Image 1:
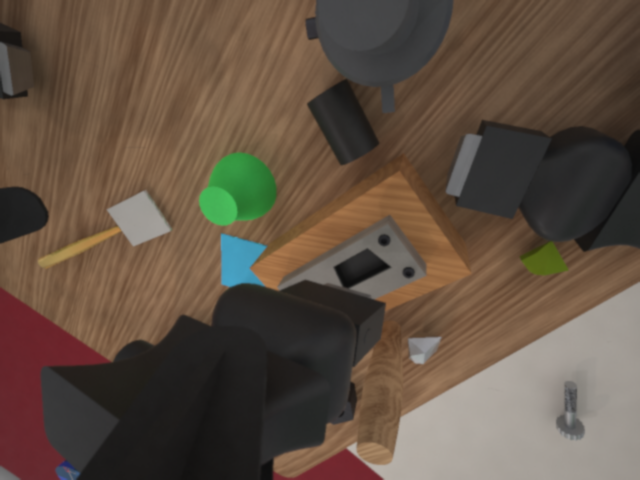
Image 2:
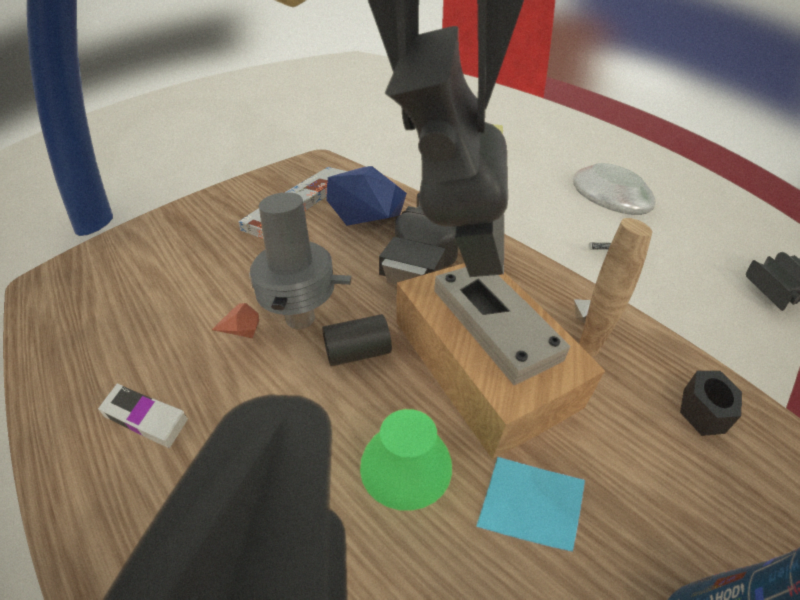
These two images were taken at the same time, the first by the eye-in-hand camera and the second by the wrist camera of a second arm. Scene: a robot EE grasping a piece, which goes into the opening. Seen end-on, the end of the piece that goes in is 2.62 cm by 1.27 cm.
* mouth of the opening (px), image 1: (358, 268)
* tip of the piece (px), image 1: (347, 303)
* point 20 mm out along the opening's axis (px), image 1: (350, 294)
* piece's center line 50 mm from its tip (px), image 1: (271, 354)
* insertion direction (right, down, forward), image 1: [0.27, -0.47, 0.84]
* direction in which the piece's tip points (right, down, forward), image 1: [0.50, -0.13, 0.86]
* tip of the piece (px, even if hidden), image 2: (490, 253)
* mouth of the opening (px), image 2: (482, 297)
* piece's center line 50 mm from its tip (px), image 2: (463, 163)
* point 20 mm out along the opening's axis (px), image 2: (488, 264)
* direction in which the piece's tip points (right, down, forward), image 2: [0.35, 0.57, 0.75]
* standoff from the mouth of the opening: 25.5 mm
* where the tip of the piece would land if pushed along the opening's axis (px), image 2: (482, 297)
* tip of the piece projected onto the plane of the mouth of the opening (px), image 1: (358, 269)
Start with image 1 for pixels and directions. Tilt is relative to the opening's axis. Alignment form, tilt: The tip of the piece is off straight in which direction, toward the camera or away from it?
The tip is off straight by 15° away from the camera.
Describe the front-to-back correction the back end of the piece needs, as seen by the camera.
Leaning away from the camera
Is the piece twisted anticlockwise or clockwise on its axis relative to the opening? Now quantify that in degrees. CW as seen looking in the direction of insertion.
clockwise, 38°
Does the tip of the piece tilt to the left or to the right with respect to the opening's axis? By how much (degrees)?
right, 19°
